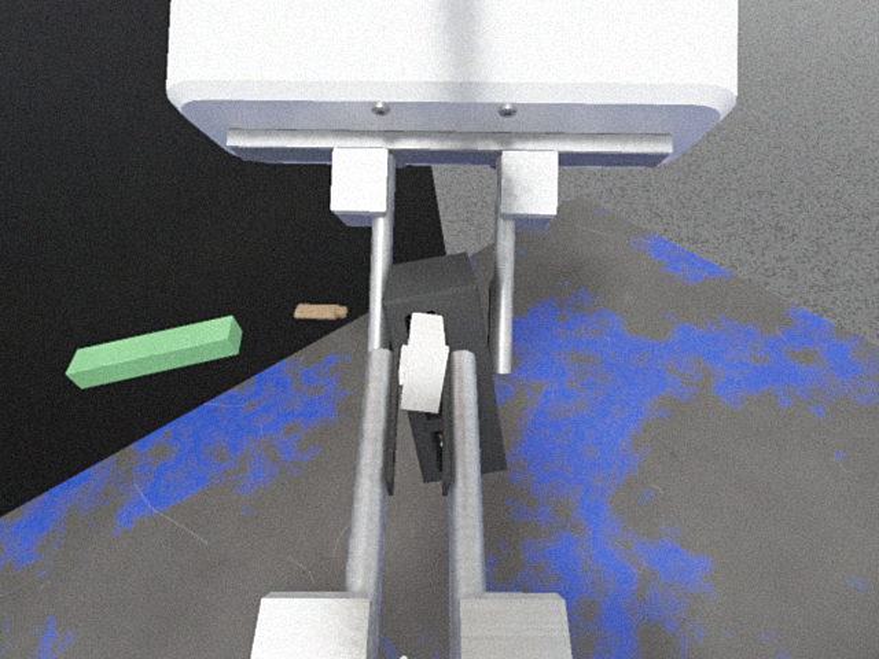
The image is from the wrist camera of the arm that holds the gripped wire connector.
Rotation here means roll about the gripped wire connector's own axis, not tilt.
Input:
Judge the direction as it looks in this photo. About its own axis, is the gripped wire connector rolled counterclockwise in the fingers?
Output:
no
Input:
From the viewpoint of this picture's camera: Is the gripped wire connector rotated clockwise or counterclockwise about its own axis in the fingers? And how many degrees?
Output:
clockwise, 6°
